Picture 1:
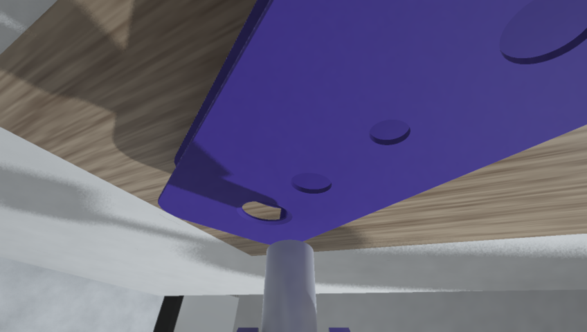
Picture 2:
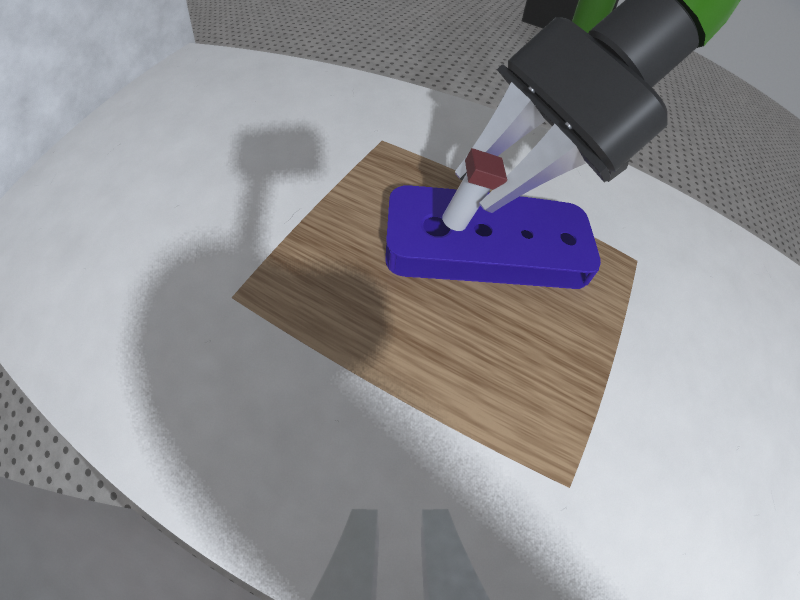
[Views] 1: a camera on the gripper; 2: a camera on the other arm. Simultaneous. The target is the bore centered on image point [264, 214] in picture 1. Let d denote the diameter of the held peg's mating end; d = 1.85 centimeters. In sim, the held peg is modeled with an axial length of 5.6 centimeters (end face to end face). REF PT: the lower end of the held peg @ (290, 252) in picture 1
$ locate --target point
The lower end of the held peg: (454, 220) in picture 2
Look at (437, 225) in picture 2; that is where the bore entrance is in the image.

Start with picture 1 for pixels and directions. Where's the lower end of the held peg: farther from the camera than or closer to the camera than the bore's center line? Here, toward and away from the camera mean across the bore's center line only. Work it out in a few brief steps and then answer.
Picture 1: tip at (290, 252), bore at (264, 214)
Picture 2: tip at (454, 220), bore at (437, 225)
Let g be the gap along the axis, d the offset away from picture 1's camera, and s the offset to the right in picture 1
s ≈ 12.8 mm
In picture 1 it looks 13.2 mm out along the axis: 0.92 g + 0.39 d - 0.02 s = 13.2
In picture 2 it looks 11.5 mm across the axis (right is positive): -0.81 d + 0.59 s = 11.5
Solving: g = 16.7 mm, d = -4.9 mm
Final answer: closer
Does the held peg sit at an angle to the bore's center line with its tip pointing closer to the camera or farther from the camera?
farther
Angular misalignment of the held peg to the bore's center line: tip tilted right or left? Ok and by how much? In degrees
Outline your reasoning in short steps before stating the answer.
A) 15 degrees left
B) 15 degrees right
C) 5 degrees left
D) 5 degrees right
Tip at (290, 252)
20 mm back along its center line: (289, 304)
If it were straight, that would be at (283, 307)
The difference has a component of 4.7 px right
At about 2.83 px/mm, that's 4.7 / 2.83 = 1.7 mm
Its tail end leans asin(1.7 / 20) = 5° that way, so its tip points left
Final answer: C
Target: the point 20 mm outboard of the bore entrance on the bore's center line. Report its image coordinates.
(256, 259)
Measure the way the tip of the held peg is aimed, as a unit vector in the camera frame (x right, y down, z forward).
[0.00, -0.70, 0.72]
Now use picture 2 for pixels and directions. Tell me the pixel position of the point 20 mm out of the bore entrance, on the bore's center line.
(440, 207)
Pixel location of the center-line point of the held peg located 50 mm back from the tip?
(485, 170)
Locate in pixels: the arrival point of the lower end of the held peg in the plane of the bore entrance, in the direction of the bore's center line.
(450, 235)
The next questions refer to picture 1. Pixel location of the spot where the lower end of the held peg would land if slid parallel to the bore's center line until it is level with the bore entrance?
(294, 213)
